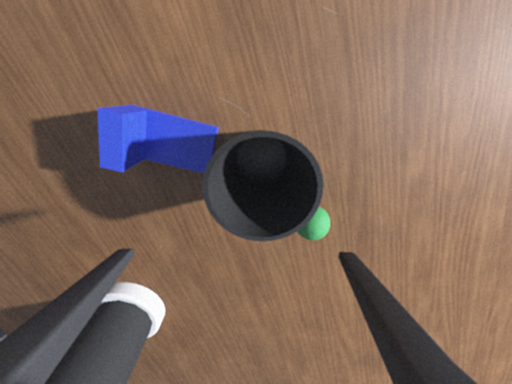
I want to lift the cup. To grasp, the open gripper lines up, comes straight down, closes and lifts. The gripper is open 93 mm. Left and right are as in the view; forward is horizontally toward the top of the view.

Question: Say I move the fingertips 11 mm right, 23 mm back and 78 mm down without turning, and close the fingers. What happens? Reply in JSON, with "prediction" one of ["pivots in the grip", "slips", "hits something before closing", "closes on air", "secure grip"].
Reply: {"prediction": "slips"}

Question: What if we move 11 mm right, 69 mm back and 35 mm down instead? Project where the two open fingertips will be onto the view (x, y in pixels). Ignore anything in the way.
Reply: [195, 295] and [323, 297]

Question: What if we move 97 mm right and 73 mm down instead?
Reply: [312, 189] and [437, 190]

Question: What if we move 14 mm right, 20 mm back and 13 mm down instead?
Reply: [180, 265] and [350, 268]

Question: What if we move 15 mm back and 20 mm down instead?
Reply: [158, 248] and [322, 251]
